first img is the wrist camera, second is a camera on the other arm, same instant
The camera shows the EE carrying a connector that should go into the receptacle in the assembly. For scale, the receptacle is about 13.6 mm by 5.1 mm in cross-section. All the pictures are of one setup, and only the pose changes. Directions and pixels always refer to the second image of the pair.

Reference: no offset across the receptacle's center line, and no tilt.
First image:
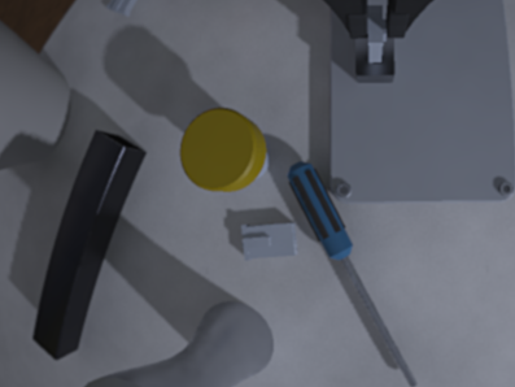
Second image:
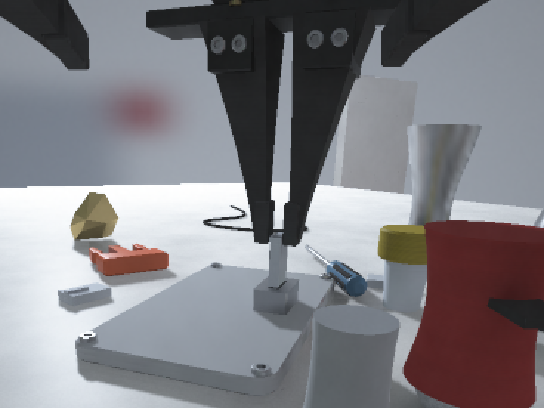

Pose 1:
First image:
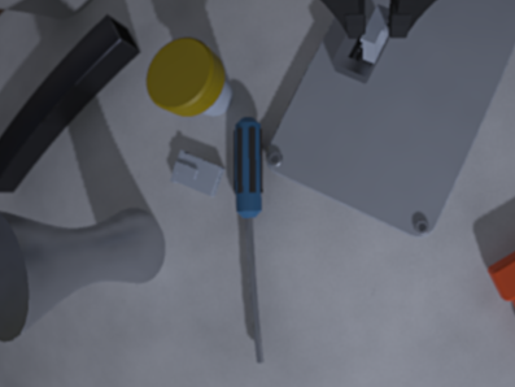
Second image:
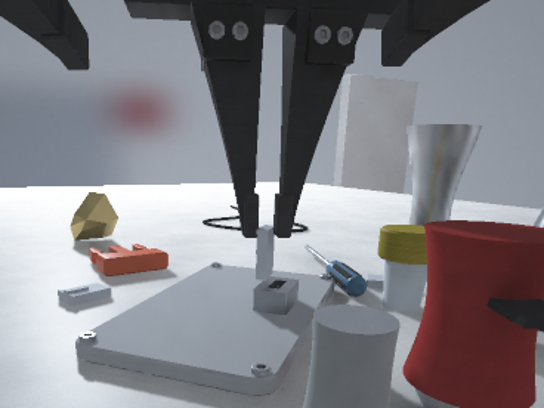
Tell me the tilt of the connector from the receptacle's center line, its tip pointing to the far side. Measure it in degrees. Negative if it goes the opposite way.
0

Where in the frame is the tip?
[264, 276]

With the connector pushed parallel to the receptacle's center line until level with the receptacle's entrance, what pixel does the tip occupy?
[264, 282]

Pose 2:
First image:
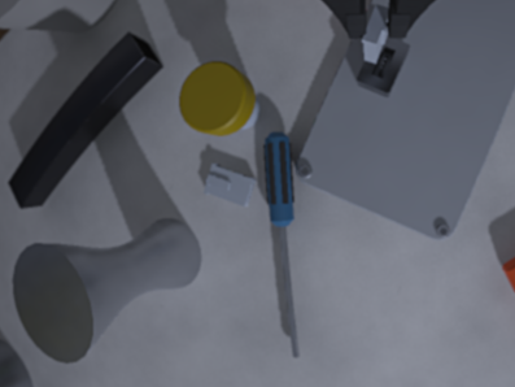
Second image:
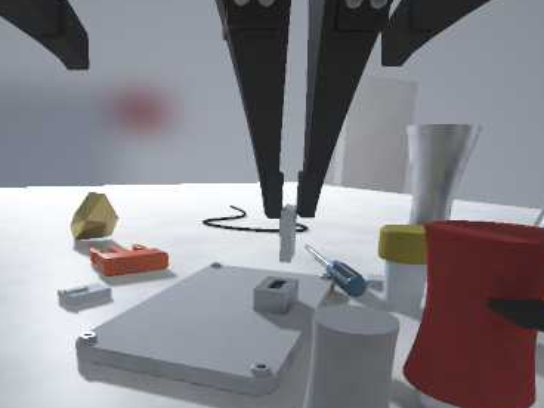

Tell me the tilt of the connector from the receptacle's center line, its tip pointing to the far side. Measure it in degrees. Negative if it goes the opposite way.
4

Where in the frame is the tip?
[287, 258]

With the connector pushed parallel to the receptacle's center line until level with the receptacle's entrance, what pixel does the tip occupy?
[285, 285]
